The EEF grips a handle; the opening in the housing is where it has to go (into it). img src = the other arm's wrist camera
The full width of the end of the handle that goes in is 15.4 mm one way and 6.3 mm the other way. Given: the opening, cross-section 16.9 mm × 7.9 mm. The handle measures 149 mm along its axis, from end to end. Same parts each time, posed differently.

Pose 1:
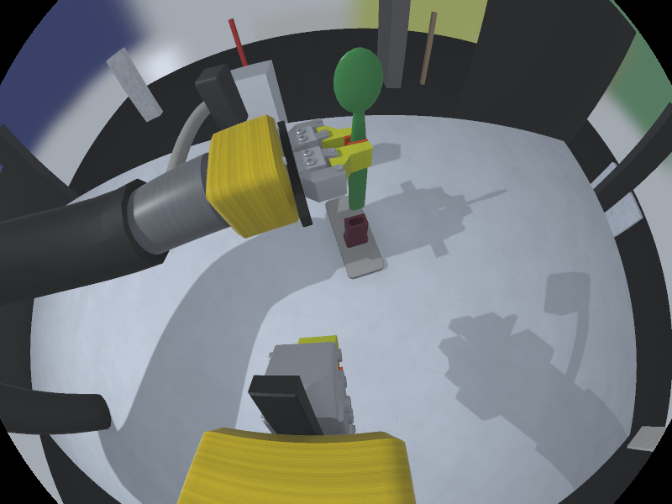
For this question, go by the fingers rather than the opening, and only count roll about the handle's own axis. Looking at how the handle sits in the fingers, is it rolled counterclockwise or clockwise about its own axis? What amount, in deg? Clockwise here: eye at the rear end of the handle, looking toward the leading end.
0 degrees

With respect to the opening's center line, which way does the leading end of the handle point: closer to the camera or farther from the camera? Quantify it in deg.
0 degrees

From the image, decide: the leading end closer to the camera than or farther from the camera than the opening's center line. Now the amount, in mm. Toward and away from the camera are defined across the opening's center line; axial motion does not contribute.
0.0 mm
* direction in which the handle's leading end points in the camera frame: [0.06, 0.37, 0.93]

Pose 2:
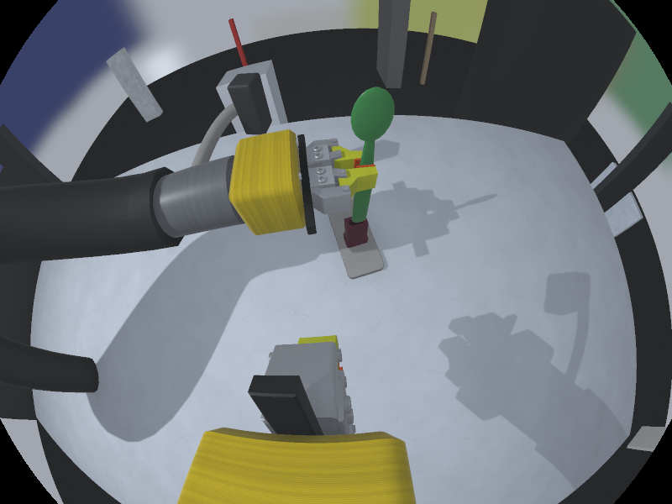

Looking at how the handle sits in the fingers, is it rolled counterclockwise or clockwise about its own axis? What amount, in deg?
4 degrees counterclockwise

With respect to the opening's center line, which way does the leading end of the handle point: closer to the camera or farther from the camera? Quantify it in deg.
1 degree closer

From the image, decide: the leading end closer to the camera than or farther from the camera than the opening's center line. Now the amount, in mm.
0.8 mm farther
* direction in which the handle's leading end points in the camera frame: [0.01, 0.38, 0.92]

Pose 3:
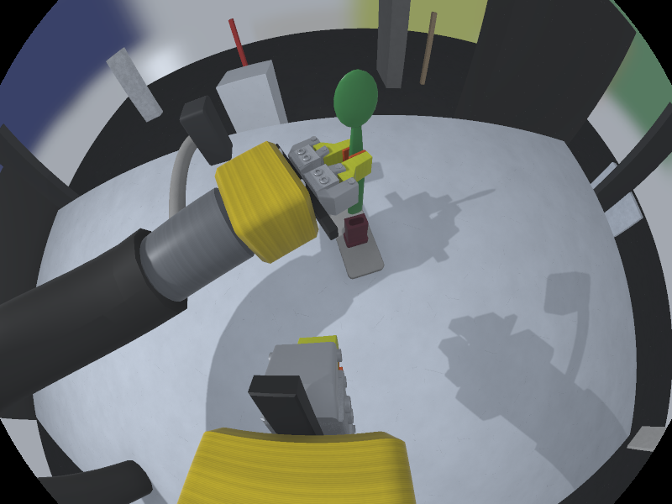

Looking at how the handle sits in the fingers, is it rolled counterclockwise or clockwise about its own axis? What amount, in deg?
13 degrees clockwise

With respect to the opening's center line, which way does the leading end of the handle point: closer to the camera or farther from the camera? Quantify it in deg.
0 degrees

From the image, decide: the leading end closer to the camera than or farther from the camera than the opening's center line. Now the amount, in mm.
4.9 mm farther
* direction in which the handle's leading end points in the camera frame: [0.06, 0.37, 0.93]
